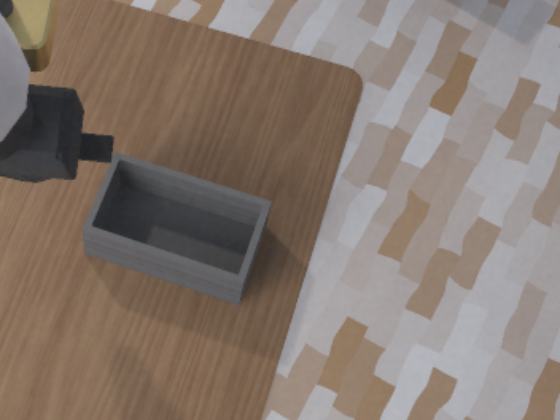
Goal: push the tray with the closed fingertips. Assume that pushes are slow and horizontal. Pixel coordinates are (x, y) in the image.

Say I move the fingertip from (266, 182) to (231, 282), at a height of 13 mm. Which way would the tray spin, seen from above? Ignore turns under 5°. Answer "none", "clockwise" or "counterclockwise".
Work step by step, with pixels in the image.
In the image, it goes mostly down.
The center of mass is at (176, 230).
The push's line passes right of the center of mass.
Pushing down, right of the center of mass, turns it clockwise.
Answer: clockwise
